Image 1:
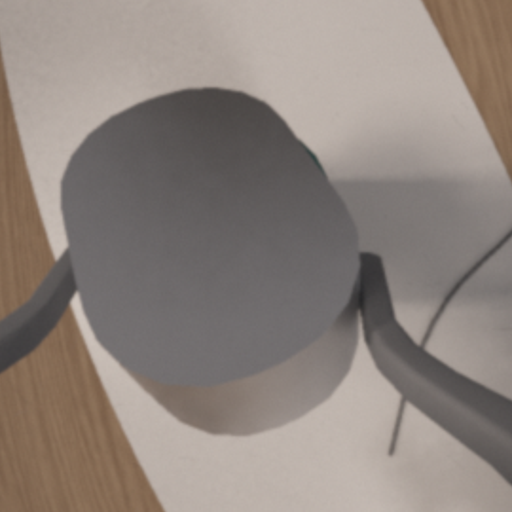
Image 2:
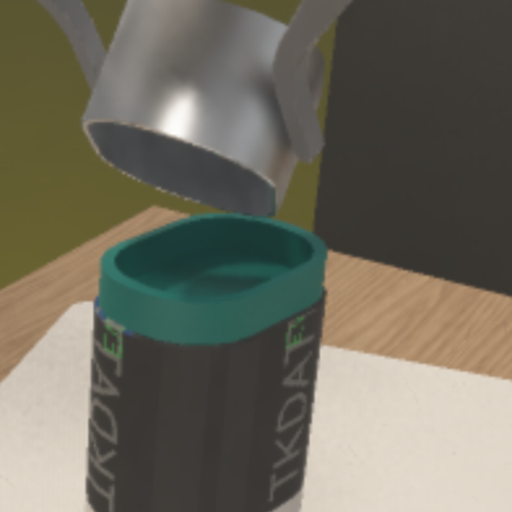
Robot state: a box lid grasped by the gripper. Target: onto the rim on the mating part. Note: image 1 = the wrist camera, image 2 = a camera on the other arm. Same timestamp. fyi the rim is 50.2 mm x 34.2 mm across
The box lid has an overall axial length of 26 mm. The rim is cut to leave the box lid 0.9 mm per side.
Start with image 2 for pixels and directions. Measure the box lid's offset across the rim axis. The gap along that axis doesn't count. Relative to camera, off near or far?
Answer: Near
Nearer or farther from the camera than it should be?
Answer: nearer
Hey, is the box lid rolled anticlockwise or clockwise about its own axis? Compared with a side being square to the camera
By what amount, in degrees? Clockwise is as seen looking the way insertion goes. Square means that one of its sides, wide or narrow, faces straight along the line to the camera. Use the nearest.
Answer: 9 deg clockwise
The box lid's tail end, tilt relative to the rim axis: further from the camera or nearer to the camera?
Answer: further
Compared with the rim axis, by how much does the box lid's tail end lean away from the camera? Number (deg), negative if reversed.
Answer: +31
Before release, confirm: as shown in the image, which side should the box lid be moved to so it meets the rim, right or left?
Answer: Right
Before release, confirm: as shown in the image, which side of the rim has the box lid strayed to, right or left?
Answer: Left
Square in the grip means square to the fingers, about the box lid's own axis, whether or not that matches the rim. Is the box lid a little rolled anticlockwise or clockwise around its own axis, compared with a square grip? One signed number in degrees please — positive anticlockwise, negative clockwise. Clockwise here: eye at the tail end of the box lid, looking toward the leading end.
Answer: +27
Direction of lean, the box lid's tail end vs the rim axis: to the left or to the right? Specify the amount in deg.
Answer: 16 deg right
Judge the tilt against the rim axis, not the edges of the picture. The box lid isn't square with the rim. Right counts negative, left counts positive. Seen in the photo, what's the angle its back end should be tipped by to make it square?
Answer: 16°
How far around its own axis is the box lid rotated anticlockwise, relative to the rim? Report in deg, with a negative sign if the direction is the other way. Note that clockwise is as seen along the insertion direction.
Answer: +28
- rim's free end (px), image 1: [250, 240]
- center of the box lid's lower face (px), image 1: [225, 291]
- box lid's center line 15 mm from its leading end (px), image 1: [207, 246]
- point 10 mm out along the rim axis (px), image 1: [245, 240]
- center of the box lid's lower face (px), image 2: [181, 171]
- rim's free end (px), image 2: [215, 254]
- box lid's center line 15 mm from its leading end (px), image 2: [208, 99]
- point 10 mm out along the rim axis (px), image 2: [218, 207]
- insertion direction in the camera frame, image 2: [-0.01, 0.92, 0.40]
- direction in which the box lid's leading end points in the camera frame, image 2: [-0.36, 0.93, -0.07]
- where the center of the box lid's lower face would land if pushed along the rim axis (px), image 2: [174, 263]
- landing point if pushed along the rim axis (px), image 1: [238, 283]
